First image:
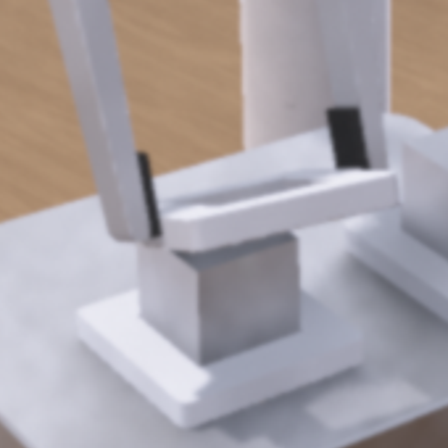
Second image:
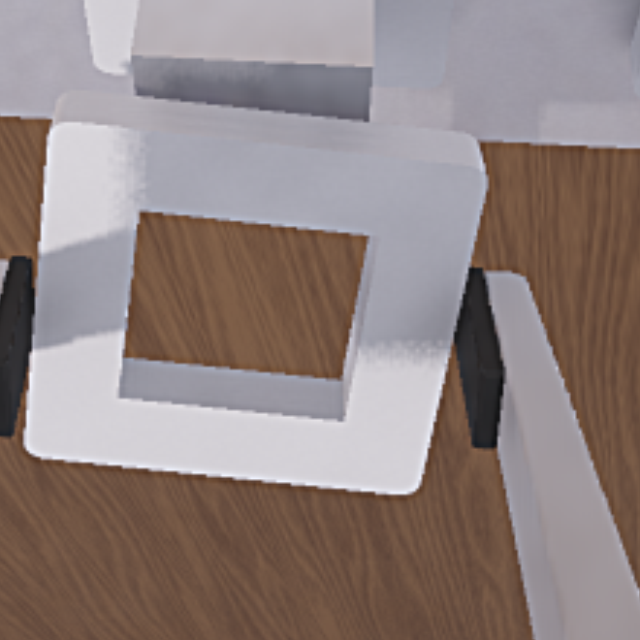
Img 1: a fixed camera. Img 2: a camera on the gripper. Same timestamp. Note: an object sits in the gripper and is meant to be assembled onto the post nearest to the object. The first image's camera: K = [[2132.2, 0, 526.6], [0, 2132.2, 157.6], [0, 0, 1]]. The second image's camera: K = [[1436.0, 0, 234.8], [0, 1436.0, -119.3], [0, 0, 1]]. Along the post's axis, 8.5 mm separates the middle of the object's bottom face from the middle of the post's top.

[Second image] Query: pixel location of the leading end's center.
(245, 280)
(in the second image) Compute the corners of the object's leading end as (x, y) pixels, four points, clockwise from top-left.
(57, 85), (482, 133), (412, 453), (31, 414)
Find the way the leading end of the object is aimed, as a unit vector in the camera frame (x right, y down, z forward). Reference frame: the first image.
[0.16, 0.98, 0.11]
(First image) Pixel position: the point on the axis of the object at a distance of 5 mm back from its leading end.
(252, 197)
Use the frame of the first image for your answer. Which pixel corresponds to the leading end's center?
(256, 223)
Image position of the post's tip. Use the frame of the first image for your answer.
(217, 231)
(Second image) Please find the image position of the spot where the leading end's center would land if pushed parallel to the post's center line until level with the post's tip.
(251, 208)
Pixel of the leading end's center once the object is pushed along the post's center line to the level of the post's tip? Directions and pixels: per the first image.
(257, 263)
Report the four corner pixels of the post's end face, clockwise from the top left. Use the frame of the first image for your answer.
(135, 223), (236, 192), (299, 238), (196, 272)
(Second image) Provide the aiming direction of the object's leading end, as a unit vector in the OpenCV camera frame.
[0.02, -0.40, 0.92]
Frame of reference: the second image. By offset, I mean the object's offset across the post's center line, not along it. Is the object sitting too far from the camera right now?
Yes
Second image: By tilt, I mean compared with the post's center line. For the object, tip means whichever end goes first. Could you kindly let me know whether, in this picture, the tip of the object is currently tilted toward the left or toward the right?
The tip is tilted toward the left.
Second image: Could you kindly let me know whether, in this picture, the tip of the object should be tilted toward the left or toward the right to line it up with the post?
The tip should be tilted toward the right.
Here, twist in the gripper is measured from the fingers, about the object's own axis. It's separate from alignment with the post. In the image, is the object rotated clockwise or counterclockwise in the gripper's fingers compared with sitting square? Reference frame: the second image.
clockwise
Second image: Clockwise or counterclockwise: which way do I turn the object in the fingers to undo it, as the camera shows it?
counterclockwise
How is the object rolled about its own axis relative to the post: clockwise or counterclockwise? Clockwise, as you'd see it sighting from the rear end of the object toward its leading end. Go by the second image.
clockwise
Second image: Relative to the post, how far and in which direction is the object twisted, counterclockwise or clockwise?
It's twisted 7.0° clockwise.
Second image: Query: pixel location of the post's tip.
(252, 129)
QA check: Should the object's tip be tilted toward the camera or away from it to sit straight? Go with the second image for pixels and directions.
The tip should be tilted 23.3° toward the camera.
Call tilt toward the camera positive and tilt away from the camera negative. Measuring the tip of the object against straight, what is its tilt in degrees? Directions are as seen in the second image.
-23.3°
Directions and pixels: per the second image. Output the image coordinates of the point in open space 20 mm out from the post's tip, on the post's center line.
(237, 317)
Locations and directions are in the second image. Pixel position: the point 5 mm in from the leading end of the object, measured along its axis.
(244, 313)
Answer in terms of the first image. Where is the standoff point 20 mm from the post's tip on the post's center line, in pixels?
(214, 138)
